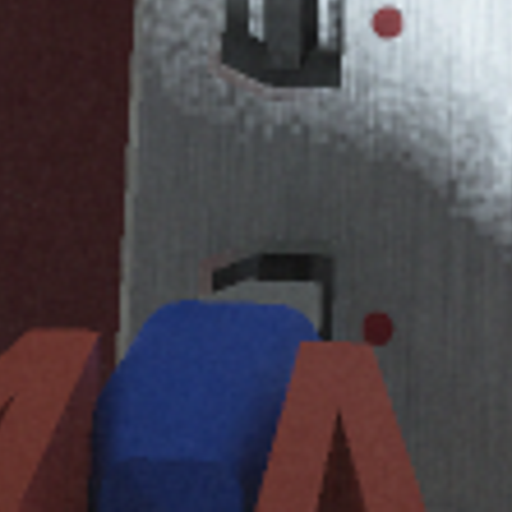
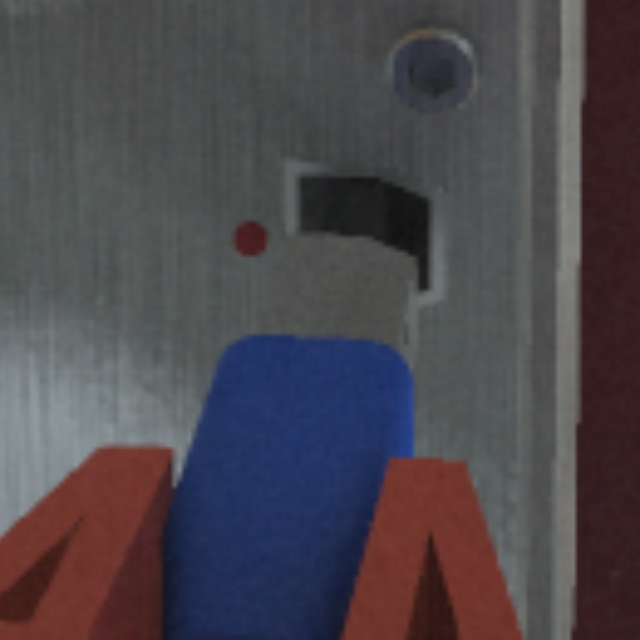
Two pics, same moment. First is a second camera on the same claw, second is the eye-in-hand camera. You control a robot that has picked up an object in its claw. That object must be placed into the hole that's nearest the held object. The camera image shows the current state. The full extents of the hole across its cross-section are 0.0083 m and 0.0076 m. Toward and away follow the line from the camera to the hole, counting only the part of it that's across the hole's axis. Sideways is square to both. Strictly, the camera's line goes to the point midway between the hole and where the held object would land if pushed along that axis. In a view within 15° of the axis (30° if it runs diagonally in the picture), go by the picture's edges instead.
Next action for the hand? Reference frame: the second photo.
It's lined up and straight, so slide it straight in.
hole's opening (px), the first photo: [271, 322]
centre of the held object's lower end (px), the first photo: [257, 349]
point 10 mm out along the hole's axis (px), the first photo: [248, 372]
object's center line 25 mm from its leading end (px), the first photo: [189, 504]
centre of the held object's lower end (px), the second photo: [352, 298]
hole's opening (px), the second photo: [364, 242]
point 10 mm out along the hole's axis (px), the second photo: [339, 345]
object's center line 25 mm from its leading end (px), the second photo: [270, 619]
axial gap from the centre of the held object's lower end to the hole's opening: 5.6 mm
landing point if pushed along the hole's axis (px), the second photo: [365, 242]
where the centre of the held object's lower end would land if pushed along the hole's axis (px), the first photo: [270, 322]
